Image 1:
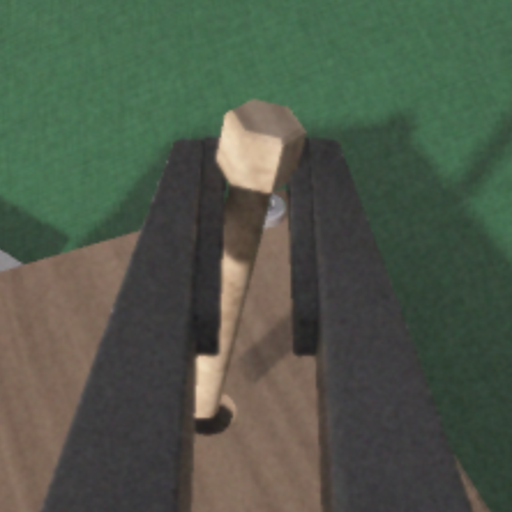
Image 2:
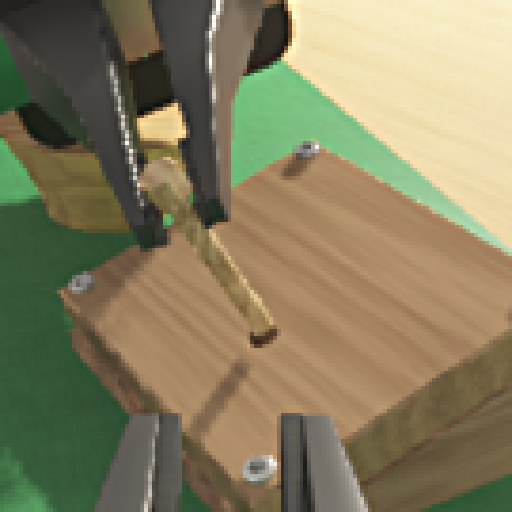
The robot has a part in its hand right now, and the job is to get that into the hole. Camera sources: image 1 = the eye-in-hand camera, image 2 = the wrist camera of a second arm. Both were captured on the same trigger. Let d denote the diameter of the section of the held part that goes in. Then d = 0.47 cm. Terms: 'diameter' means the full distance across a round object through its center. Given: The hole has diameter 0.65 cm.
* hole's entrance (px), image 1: (208, 412)
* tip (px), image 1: (201, 404)
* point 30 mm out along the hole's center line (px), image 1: (188, 257)
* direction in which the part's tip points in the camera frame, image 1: [-0.18, 0.78, 0.60]
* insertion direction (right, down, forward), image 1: [0.04, 0.74, 0.68]
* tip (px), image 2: (262, 326)
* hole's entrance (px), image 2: (261, 335)
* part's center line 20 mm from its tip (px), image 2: (220, 264)
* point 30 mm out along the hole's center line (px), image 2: (224, 220)
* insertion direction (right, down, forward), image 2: [0.27, 0.63, 0.73]
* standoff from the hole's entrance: 2.2 mm
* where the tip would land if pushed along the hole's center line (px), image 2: (265, 333)
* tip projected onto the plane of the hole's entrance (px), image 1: (202, 413)

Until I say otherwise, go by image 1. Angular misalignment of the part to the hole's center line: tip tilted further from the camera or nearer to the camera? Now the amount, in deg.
3° nearer

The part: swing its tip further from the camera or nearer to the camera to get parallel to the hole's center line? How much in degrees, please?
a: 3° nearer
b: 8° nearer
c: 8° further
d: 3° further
d

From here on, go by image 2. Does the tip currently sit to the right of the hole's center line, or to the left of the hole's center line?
right

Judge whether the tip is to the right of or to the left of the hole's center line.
right
